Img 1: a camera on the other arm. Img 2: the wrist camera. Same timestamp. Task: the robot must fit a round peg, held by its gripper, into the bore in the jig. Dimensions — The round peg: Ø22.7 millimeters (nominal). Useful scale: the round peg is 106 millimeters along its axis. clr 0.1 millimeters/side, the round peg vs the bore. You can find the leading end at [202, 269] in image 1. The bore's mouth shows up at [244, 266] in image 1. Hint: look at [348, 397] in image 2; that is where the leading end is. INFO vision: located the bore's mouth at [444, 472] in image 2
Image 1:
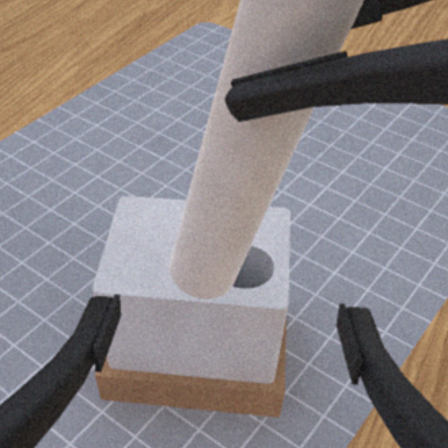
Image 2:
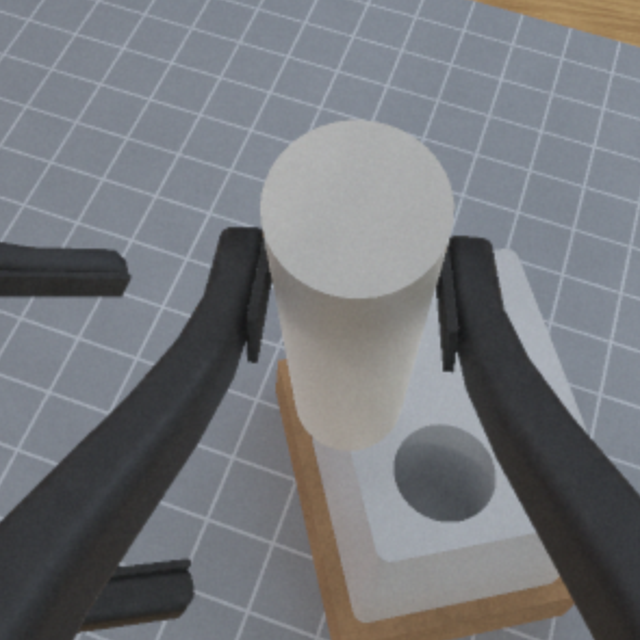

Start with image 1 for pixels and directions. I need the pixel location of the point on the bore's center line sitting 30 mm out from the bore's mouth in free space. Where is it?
[249, 205]

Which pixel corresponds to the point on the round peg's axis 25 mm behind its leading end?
[219, 224]

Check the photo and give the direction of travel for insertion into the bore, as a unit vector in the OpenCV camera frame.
[0.00, 0.64, 0.77]

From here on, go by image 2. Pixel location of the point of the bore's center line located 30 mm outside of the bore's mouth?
[470, 415]

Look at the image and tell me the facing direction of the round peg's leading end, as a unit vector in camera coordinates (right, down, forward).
[0.03, 0.36, 0.93]

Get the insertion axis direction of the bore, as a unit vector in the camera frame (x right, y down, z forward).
[-0.06, 0.56, 0.82]

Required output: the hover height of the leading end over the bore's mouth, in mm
18

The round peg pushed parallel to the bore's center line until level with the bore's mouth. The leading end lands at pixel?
[341, 431]

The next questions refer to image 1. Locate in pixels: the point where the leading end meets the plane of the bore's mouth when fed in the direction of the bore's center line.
[202, 303]

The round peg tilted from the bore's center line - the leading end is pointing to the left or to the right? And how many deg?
12° left

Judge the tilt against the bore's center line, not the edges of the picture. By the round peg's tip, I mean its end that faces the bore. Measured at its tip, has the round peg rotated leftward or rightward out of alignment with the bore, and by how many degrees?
Leftward, 12°

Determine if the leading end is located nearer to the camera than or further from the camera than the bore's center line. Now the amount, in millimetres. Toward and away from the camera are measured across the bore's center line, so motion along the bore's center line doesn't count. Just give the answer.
20 mm nearer

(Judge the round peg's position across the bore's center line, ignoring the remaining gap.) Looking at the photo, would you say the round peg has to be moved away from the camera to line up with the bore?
Yes

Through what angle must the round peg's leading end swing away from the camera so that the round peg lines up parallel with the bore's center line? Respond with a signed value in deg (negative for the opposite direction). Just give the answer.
-8
